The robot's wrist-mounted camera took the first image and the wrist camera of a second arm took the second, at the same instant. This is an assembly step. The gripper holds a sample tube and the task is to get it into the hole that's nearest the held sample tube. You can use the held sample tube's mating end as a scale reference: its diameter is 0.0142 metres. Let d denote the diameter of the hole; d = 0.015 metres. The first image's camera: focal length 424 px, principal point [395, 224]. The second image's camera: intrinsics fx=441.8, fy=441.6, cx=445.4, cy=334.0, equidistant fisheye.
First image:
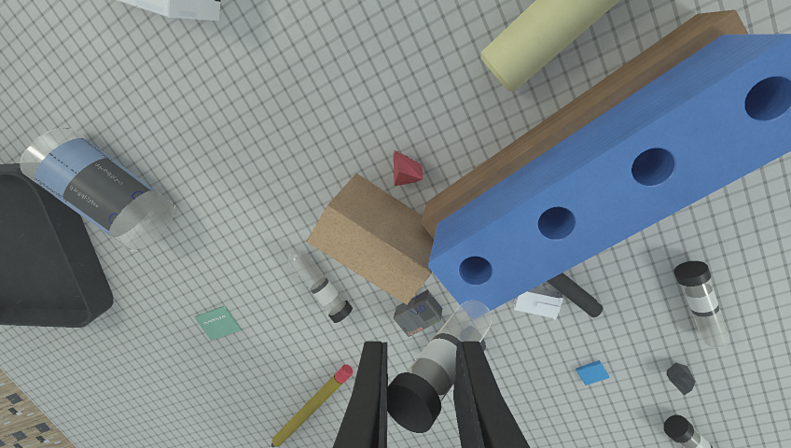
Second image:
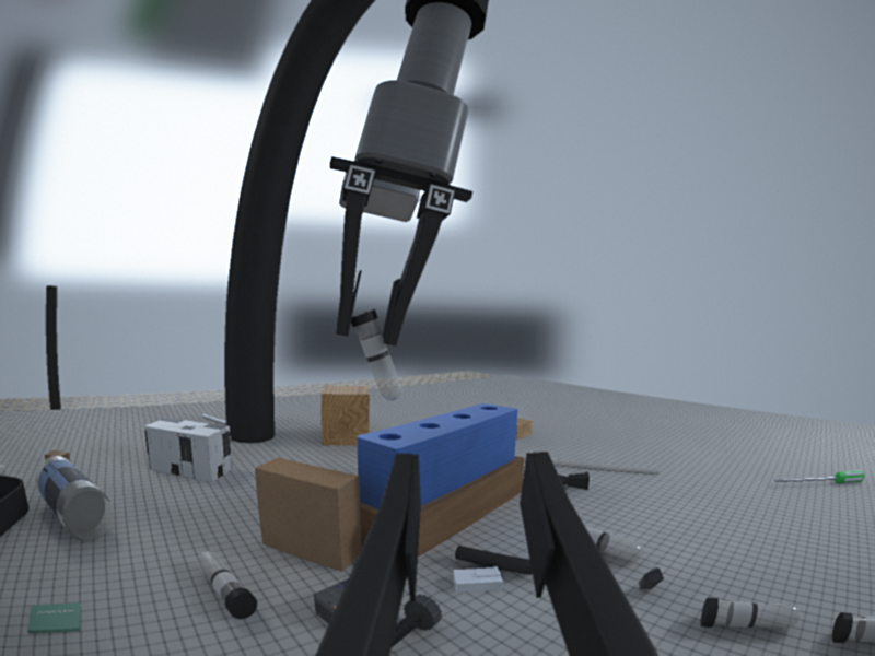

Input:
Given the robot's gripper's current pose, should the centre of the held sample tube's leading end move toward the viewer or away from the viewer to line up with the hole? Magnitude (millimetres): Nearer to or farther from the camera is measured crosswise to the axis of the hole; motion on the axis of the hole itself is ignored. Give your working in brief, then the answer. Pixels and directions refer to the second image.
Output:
The second image: tip at [394, 399], hole at [390, 436]
The first image: tip at [479, 309], hole at [475, 271]
Let g be the gap along the axis, d the offset away from the second image's camera, and s the offset to the right in the second image
s ≈ 2.5 mm
In the second image it looks 23.8 mm out along the axis: 0.96 g + 0.28 d = 23.8
In the first image it looks 15.3 mm out along the axis: 0.49 g - 0.86 d + 0.16 s = 15.3
Solving: g = 25.6 mm, d = -2.7 mm
So: 2.7 mm away
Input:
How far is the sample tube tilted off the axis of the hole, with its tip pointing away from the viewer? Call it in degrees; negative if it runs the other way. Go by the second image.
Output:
4
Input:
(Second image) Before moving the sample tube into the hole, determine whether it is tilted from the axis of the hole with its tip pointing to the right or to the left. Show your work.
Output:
Tip at [394, 399]
50 mm back along its center line: [366, 326]
If it were straight, that would be at [396, 321]
The difference has a component of 29.0 px to the left
At about 1.6 px/mm, that's 29.0 / 1.6 = 18.1 mm
Its back end leans asin(18.1 / 50) = 21° that way, so its tip points to the right
So: Right
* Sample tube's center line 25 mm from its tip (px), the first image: [453, 344]
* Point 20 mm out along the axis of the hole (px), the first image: [475, 295]
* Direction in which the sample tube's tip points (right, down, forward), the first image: [0.53, -0.36, 0.77]
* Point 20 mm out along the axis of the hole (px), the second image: [390, 407]
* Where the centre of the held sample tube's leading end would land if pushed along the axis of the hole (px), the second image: [393, 437]
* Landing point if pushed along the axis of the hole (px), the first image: [479, 277]
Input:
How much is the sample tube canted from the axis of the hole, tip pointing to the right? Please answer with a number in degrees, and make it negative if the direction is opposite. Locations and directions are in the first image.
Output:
22
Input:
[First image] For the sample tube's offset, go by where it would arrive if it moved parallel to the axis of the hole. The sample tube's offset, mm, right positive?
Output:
1.9 mm
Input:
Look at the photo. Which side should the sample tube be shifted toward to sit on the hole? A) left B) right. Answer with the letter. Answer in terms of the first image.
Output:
A
